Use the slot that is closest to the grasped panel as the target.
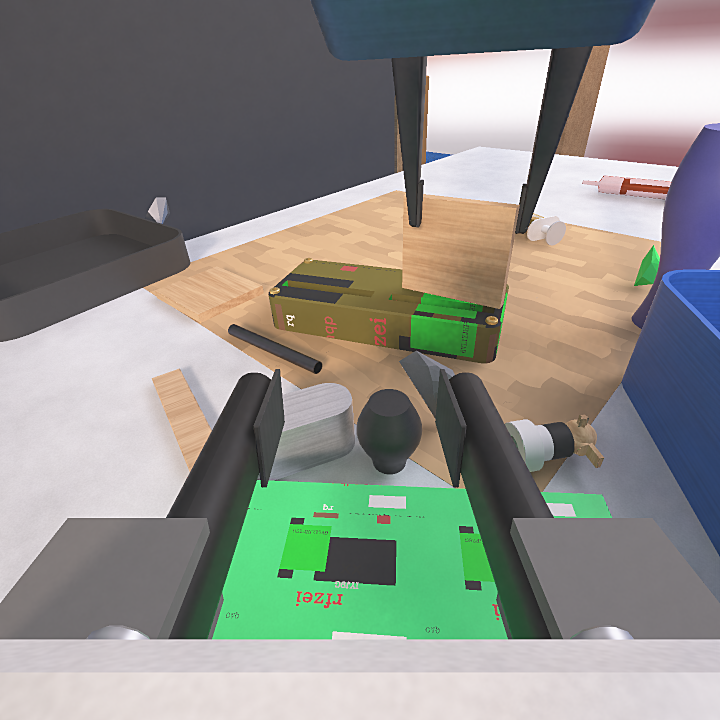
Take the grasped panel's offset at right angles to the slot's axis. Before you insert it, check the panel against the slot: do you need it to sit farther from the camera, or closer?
Closer

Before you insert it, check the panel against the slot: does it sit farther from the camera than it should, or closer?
Farther

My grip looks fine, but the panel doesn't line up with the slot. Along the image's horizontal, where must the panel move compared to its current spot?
To the left of it.

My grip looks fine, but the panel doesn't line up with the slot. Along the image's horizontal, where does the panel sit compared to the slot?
To the right of it.

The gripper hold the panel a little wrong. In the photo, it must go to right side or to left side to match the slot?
Left side

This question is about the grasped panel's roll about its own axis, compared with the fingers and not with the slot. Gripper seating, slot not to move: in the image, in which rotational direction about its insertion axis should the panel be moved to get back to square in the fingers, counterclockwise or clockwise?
Counterclockwise

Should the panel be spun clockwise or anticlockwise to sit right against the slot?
anticlockwise

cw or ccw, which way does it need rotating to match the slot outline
ccw
